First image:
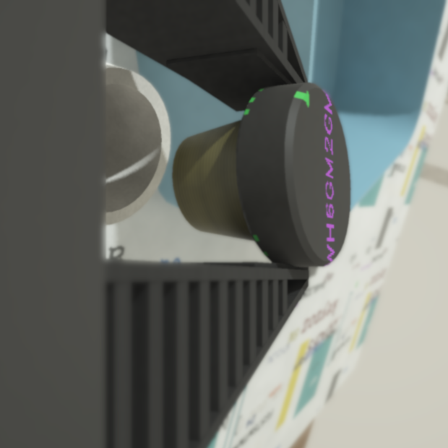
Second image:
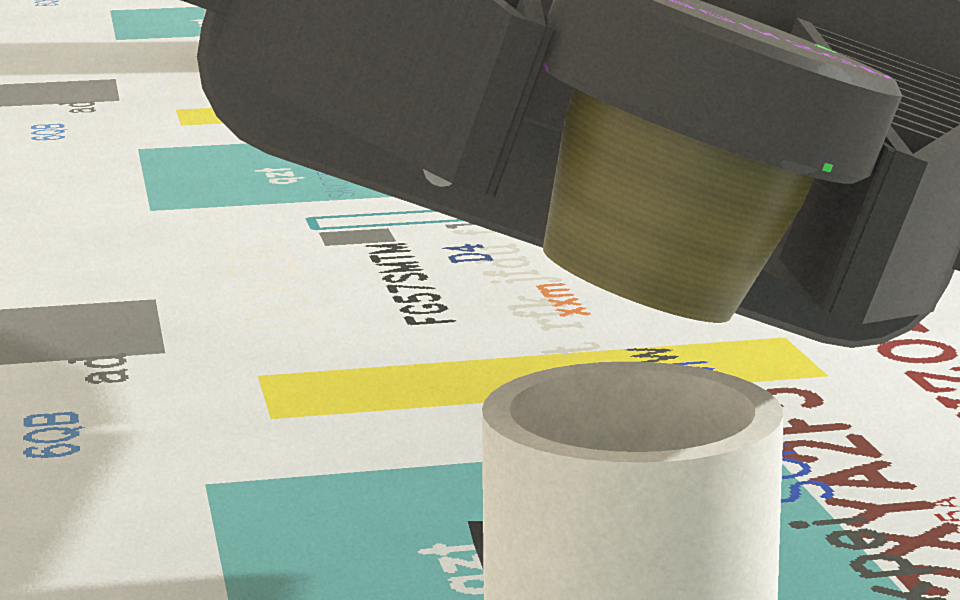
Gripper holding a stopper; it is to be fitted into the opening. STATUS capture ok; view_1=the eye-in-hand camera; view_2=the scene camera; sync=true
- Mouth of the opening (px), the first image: (116, 151)
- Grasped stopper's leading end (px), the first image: (203, 184)
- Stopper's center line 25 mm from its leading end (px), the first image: (315, 178)
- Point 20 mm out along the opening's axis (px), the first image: (200, 181)
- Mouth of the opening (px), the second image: (631, 408)
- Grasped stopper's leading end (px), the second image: (636, 282)
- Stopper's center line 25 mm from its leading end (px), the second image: (726, 46)
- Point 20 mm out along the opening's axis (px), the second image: (633, 224)
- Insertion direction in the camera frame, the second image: [0.01, 0.96, 0.29]
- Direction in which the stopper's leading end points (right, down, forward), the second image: [-0.34, 0.92, 0.21]
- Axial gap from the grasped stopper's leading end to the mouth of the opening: 15.9 mm
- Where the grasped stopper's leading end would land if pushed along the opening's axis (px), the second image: (635, 432)
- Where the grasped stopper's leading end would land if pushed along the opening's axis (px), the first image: (140, 161)
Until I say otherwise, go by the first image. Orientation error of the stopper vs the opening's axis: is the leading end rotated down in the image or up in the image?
Down
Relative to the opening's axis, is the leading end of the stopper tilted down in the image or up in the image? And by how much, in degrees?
Down, 20°
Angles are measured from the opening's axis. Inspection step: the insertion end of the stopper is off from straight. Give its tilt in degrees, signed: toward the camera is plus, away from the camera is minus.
-3°
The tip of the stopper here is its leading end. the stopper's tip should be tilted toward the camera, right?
yes
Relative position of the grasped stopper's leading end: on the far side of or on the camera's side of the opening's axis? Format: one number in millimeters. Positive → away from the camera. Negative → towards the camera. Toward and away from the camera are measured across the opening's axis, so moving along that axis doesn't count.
+7.4
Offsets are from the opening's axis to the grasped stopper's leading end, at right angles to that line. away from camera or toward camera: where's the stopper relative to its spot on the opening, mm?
away from camera, 7.4 mm
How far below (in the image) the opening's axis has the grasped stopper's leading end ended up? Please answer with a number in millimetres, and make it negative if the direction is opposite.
+0.4
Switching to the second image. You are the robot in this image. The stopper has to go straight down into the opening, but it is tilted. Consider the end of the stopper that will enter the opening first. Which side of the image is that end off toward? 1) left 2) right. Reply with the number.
1
